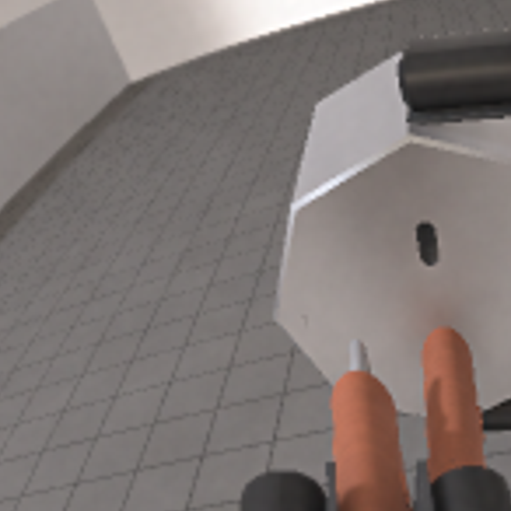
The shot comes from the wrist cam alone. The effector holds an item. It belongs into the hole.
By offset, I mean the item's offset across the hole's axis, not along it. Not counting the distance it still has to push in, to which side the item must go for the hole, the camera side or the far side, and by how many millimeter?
To the camera side, 14 mm.
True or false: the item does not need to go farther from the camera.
True
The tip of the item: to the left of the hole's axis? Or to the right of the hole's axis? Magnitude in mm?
12 mm left
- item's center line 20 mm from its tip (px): [366, 430]
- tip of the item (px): [359, 357]
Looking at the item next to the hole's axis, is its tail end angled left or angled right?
right
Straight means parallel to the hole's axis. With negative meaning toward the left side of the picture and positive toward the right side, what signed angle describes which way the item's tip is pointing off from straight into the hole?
-4°
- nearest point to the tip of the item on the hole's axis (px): [431, 285]
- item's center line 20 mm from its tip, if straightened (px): [356, 431]
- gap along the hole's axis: 15 mm
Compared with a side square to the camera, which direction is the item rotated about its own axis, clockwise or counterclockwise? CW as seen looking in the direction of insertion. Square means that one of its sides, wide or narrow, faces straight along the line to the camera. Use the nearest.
counterclockwise
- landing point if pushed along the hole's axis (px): [362, 312]
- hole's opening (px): [427, 244]
